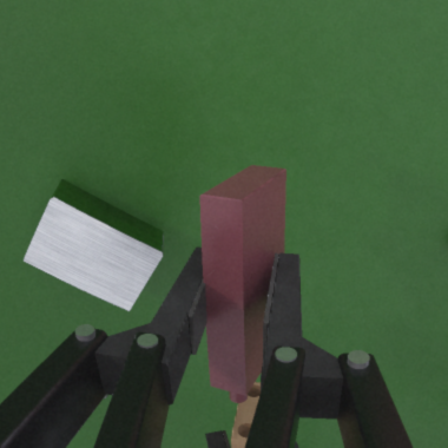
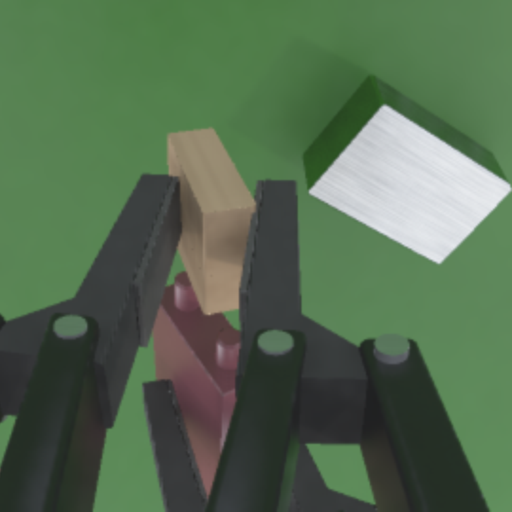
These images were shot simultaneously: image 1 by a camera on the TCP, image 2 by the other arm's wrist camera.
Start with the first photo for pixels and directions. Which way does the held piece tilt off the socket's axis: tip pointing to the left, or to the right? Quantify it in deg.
0.3° left
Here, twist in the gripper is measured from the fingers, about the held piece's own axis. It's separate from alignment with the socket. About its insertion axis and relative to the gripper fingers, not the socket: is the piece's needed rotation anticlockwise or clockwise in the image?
anticlockwise
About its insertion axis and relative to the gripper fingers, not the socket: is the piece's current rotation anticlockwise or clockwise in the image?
clockwise
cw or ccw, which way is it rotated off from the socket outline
cw
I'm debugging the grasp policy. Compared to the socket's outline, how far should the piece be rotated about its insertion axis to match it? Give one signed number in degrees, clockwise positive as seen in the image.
-14.0°
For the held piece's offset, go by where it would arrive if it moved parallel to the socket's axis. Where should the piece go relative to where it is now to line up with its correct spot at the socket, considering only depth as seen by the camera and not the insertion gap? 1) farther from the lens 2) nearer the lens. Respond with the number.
2
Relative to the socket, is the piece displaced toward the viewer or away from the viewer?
Away from the viewer
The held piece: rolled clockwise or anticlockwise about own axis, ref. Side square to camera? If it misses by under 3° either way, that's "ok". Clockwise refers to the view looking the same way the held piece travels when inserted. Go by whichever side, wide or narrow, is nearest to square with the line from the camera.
clockwise
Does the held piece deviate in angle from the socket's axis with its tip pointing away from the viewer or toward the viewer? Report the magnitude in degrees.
7.8° toward
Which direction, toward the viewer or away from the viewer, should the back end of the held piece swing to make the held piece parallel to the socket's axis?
toward
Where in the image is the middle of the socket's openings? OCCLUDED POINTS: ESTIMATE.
(250, 409)
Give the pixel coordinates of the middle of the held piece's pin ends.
(249, 381)
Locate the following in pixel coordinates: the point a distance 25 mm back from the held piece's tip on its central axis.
(248, 320)
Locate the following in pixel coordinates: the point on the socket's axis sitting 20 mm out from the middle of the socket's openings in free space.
(249, 372)
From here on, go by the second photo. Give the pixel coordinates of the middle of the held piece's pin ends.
(207, 306)
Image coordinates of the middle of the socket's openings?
(208, 266)
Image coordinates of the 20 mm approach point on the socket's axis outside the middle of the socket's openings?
(209, 336)
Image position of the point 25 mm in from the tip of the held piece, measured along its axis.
(206, 372)
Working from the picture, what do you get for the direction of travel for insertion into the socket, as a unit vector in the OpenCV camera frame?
[0.05, -0.91, -0.41]
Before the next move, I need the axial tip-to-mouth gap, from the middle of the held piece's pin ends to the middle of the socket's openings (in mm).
13.0
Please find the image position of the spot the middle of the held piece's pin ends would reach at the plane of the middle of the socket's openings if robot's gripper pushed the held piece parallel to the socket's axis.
(207, 260)
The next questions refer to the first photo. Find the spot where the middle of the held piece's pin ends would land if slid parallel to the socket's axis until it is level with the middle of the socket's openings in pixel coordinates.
(250, 405)
